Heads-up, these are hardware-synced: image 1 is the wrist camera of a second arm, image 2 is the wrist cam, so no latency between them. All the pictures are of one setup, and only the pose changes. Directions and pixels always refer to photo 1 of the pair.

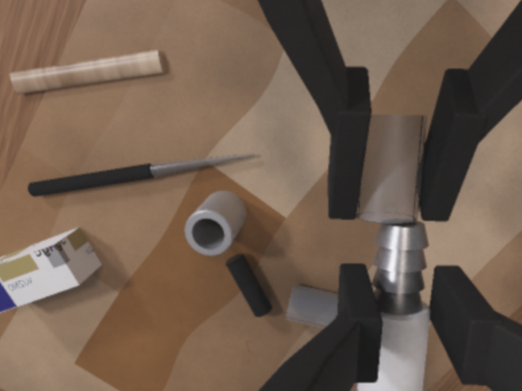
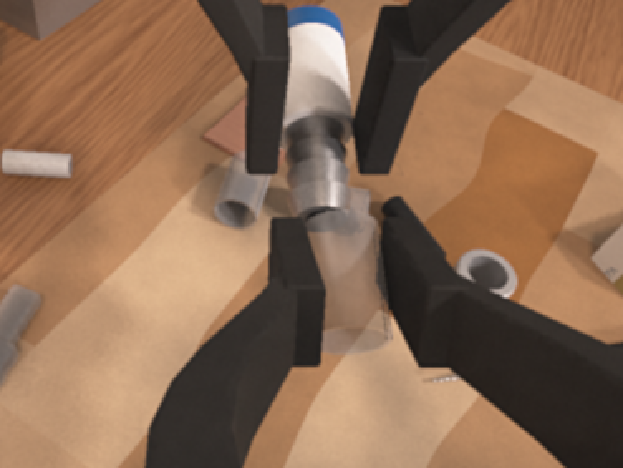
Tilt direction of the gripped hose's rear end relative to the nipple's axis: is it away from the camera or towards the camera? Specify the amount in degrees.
0°

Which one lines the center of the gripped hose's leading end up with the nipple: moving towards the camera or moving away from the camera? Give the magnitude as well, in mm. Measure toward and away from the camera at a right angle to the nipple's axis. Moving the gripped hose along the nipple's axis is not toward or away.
towards, 1.8 mm

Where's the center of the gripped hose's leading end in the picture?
(385, 217)

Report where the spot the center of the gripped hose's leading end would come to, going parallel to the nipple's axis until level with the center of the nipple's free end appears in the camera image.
(385, 220)

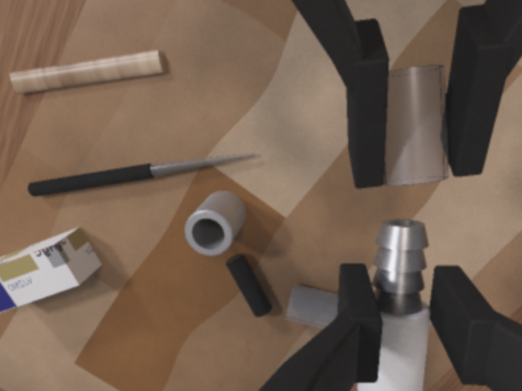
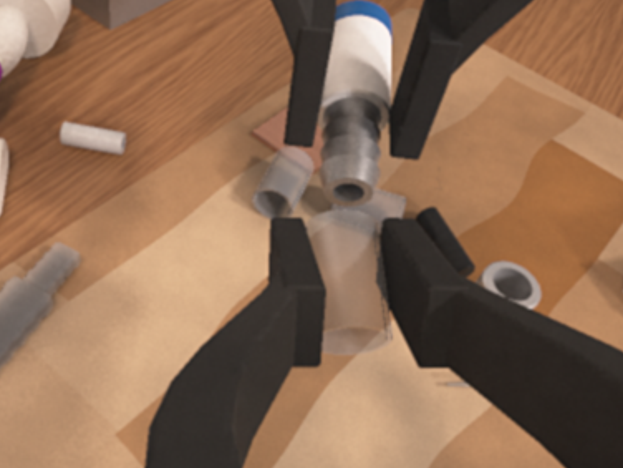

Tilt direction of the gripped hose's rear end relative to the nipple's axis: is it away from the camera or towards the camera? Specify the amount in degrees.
away, 1°

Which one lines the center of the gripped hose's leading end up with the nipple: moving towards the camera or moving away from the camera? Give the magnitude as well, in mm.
away, 1.0 mm

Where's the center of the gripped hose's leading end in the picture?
(414, 181)

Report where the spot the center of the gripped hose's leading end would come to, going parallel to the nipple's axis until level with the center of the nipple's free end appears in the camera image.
(411, 224)

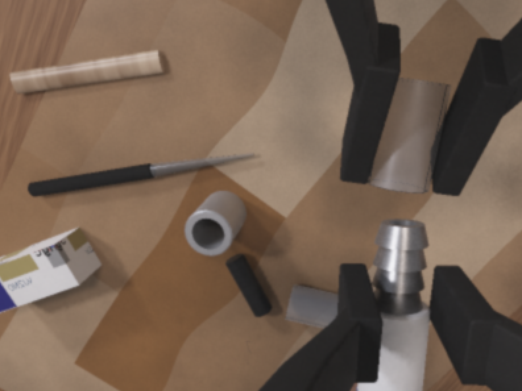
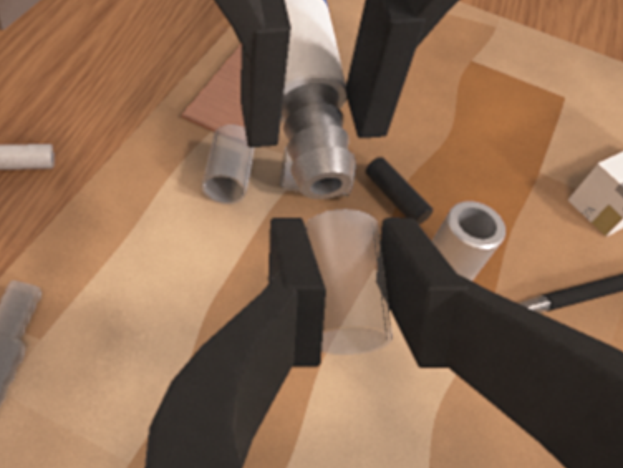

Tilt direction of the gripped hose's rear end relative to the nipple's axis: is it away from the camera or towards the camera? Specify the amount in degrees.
towards, 1°

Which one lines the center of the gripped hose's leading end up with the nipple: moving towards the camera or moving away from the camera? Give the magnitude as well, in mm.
towards, 3.6 mm

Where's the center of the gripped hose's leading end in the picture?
(396, 186)

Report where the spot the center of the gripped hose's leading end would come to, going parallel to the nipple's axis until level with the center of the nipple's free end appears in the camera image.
(394, 220)

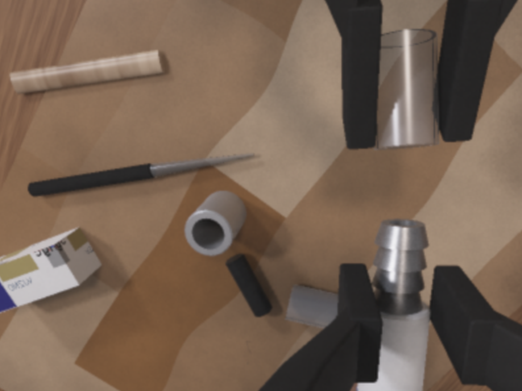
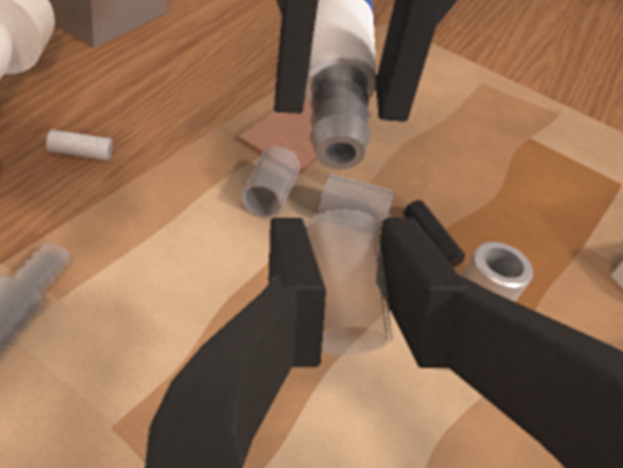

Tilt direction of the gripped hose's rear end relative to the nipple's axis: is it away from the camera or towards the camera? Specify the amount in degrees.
away, 6°

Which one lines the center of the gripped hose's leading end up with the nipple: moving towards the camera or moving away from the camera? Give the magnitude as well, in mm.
towards, 4.3 mm

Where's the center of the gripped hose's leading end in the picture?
(405, 147)

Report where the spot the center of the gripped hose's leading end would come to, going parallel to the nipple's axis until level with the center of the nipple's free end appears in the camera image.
(400, 219)

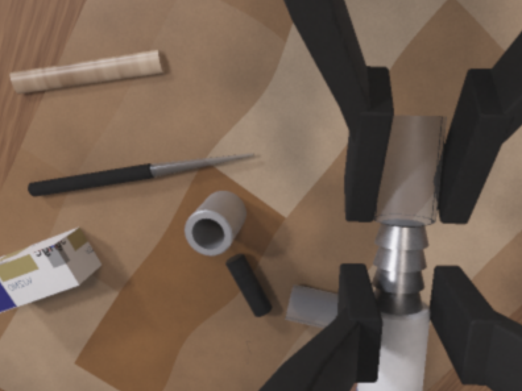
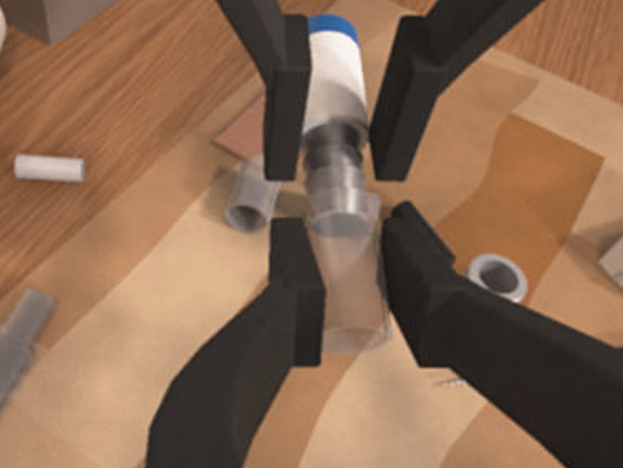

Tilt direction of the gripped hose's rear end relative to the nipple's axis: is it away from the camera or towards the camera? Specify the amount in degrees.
0°

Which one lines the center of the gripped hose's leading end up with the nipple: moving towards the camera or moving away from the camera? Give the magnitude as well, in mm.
0.0 mm

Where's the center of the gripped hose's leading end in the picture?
(403, 219)

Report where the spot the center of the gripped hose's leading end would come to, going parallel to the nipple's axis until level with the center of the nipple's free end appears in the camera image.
(403, 223)

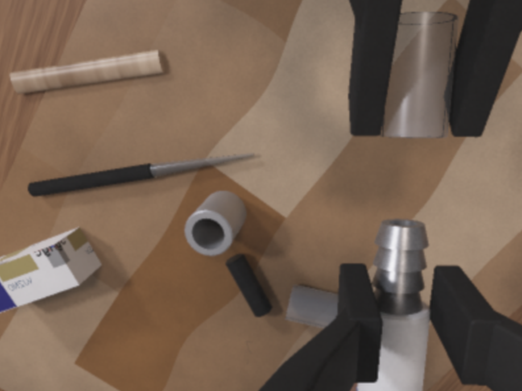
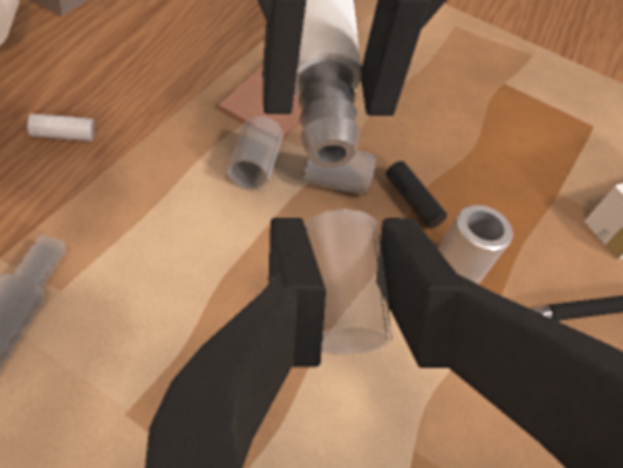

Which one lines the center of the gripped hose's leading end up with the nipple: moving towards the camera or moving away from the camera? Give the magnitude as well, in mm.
away, 2.1 mm

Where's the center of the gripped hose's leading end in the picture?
(412, 136)

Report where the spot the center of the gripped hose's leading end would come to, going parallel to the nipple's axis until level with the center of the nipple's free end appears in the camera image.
(404, 224)
